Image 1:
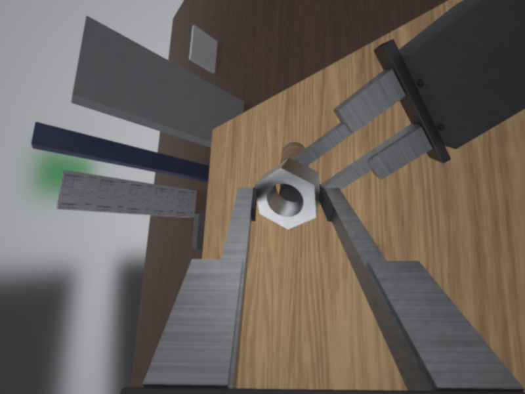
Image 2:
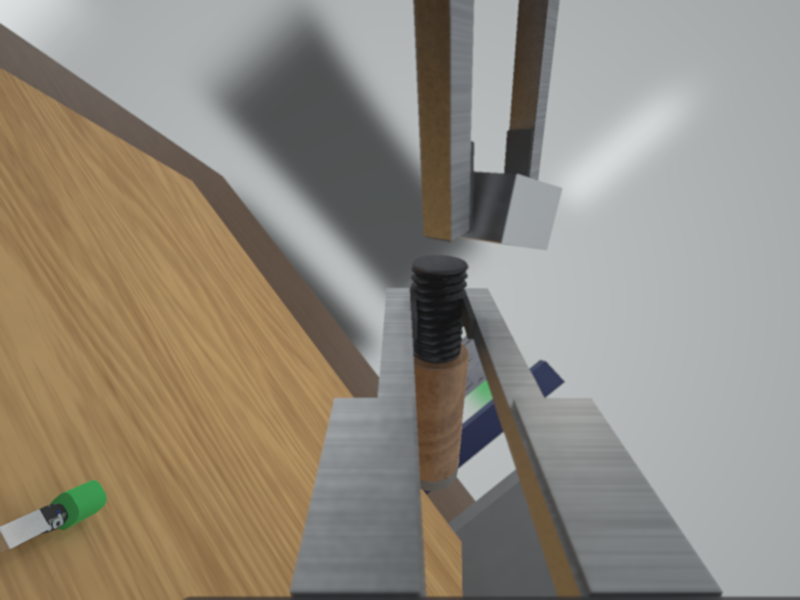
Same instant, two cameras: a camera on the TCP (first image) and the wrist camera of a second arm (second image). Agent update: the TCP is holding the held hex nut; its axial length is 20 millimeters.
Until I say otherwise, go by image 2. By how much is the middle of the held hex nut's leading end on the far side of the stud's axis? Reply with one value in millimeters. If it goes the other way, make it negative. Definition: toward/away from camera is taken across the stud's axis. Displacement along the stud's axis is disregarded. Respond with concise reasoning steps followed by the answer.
Image 2: leading end at (483, 240), stud at (439, 262)
Image 1: leading end at (292, 187), stud at (293, 200)
Let g be the gap along the axis, d the offset away from image 2's camera, and s the offset to the right in image 2
s ≈ 16.0 mm
In image 2 it looks 8.8 mm out along the axis: 0.96 g + 0.29 d - 0.02 s = 8.8
In image 1 it looks -0.8 mm across the axis (right is positive): -0.9 d - 0.44 s = -0.8
Solving: g = 11.6 mm, d = -6.9 mm
Final answer: -6.9
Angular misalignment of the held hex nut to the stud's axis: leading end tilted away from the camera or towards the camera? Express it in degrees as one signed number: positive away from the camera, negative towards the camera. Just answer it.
-11
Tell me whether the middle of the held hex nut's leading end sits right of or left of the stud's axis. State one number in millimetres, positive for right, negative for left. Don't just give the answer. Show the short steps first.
Leading end at (483, 240), stud at (439, 262)
Gap along the axis ≈ 11.6 mm
Pushed straight on, it lands at (480, 269)
Its miss has a component of 40.8 px right
Scale that way ≈ 2.55 px/mm
Offset = 40.8 / 2.55 = 16.0 mm
Final answer: 16.0
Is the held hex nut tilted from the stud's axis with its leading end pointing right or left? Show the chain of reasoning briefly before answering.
Leading end at (483, 240)
20 mm back along its center line: (494, 183)
If it were straight, that would be at (489, 182)
The difference has a component of 6.6 px right
At about 2.94 px/mm, that's 6.6 / 2.94 = 2.2 mm
Its rear end leans asin(2.2 / 20) = 6° that way, so its leading end points left
Final answer: left
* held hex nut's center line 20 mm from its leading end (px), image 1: (284, 200)
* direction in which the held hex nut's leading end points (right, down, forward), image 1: [0.35, -0.46, 0.82]
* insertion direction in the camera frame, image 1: [0.13, -0.49, 0.86]
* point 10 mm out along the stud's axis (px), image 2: (441, 238)
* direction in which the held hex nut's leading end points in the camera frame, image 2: [-0.15, 0.96, 0.23]
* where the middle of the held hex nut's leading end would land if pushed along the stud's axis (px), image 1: (292, 180)
